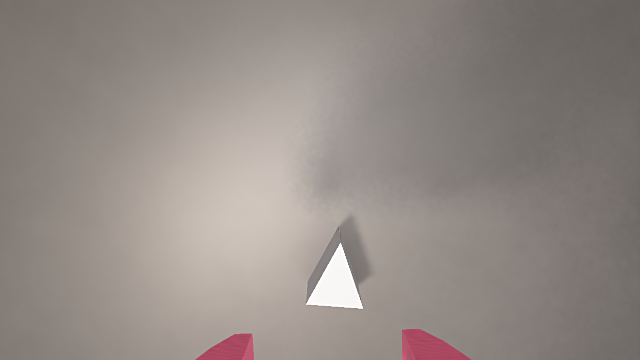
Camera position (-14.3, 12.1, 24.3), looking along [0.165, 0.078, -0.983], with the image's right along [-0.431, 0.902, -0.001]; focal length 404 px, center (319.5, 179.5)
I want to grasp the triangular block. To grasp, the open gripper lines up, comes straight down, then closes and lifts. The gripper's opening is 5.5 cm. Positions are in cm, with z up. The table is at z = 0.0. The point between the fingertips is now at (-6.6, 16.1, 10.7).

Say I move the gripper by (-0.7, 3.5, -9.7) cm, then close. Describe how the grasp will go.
A finger hits the triangular block on the way in.

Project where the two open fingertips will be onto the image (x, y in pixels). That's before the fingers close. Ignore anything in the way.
(336, 266) and (427, 263)
